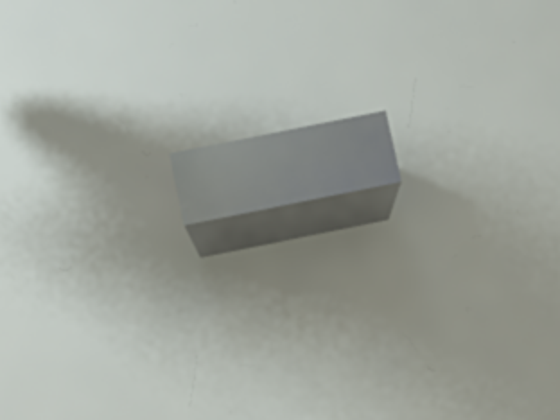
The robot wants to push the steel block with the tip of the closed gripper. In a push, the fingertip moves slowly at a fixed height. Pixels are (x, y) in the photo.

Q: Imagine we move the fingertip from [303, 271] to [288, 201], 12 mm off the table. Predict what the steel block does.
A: It slides along with almost no turn.
